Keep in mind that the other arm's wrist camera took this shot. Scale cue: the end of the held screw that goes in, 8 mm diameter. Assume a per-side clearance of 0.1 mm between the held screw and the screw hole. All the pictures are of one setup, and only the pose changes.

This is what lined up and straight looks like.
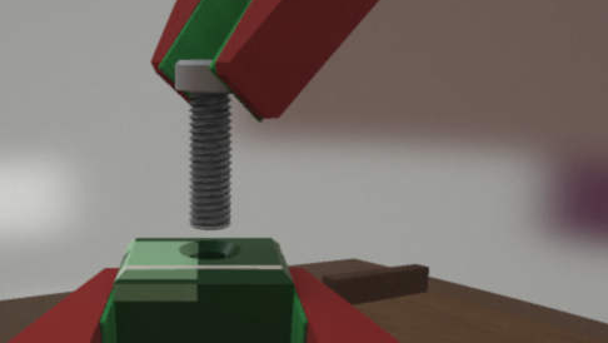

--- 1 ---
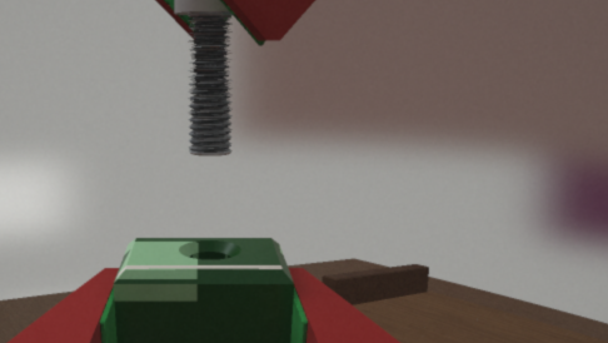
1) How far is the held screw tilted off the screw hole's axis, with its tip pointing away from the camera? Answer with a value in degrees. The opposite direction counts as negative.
0
